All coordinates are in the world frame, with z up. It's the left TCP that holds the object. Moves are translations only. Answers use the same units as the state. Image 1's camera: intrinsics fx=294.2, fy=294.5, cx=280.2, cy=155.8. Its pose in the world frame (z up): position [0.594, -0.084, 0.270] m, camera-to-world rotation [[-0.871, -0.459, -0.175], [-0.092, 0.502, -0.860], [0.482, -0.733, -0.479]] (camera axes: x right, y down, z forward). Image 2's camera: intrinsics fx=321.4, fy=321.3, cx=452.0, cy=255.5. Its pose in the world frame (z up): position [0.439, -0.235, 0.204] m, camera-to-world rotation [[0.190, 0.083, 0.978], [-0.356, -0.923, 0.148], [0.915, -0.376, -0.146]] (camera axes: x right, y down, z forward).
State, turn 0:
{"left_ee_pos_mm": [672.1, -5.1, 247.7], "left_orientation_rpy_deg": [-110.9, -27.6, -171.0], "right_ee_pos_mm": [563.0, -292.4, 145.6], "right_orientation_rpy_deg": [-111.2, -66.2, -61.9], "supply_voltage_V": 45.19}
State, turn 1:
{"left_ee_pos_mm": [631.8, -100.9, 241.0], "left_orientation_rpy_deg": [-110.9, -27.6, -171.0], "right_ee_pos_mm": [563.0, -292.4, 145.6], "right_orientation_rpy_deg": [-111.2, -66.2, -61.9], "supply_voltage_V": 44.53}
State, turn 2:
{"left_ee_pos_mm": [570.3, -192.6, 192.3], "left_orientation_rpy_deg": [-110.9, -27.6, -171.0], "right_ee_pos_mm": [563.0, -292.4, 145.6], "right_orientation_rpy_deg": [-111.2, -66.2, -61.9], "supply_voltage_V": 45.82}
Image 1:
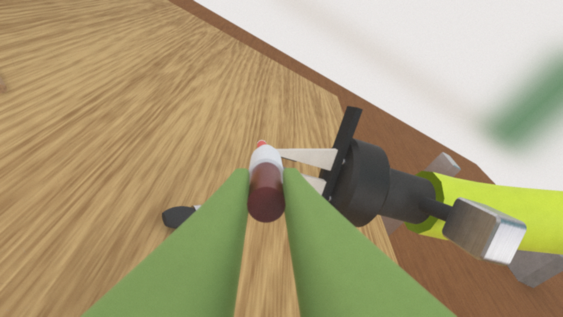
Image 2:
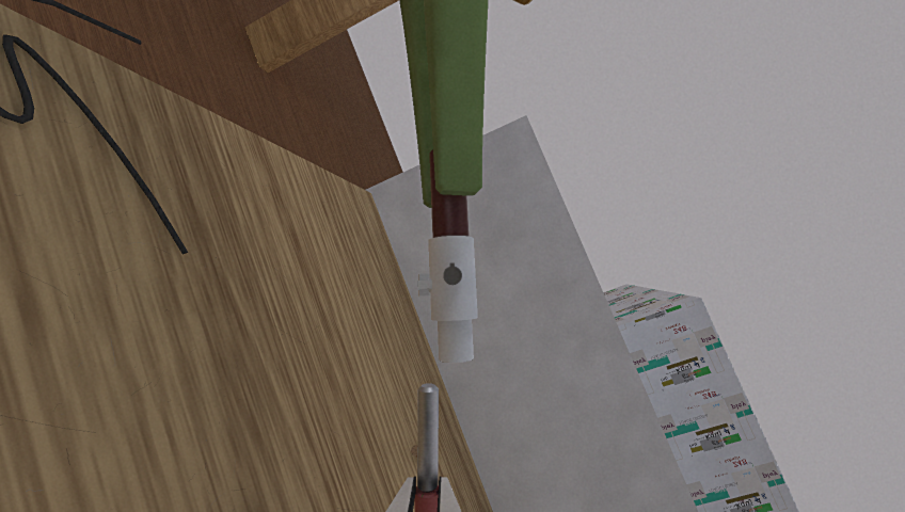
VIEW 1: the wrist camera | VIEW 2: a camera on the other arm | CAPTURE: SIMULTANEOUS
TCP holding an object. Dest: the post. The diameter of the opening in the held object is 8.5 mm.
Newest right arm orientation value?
[-111.2, -66.2, -61.9]
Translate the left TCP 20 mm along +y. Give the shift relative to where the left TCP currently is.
[0.0, 20.0, 0.0]
